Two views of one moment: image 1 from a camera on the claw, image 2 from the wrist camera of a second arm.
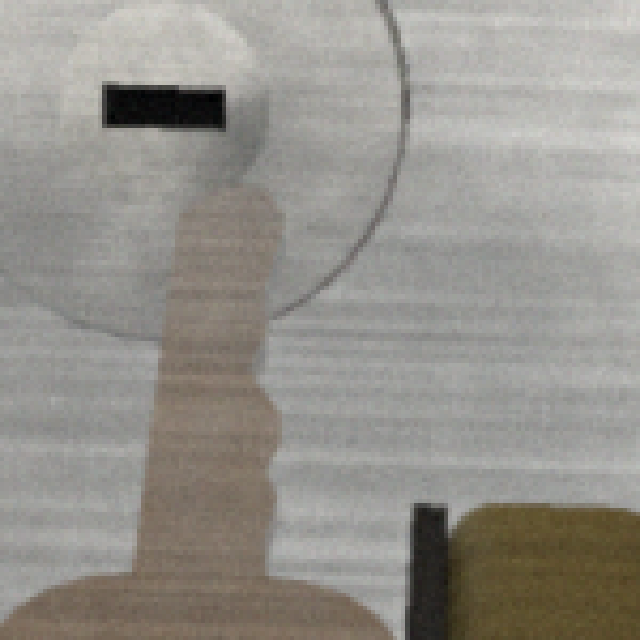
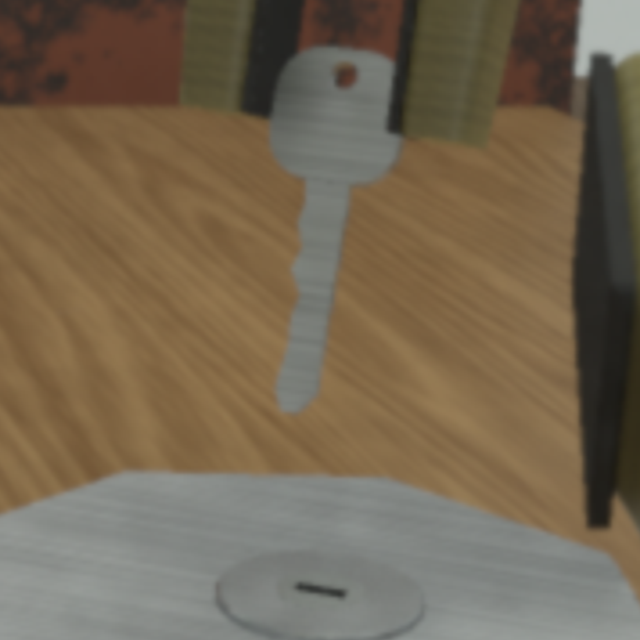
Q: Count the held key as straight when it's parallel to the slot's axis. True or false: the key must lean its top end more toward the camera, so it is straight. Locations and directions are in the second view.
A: True

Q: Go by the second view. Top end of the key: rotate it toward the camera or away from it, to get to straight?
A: Toward

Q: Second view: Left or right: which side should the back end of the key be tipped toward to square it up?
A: Left

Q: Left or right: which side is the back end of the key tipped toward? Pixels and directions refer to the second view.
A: Right

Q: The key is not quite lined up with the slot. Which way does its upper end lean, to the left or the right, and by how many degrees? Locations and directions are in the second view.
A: To the right, 5°

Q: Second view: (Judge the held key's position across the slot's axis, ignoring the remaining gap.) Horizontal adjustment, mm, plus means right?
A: 6 mm

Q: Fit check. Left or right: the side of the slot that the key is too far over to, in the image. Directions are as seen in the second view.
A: Left

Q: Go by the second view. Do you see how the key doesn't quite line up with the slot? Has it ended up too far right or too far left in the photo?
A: It's ended up too far left.

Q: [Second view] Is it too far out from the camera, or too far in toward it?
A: Too far out from the camera, 2 mm.

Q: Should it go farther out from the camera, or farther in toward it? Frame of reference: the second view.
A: Farther in toward the camera, 2 mm.
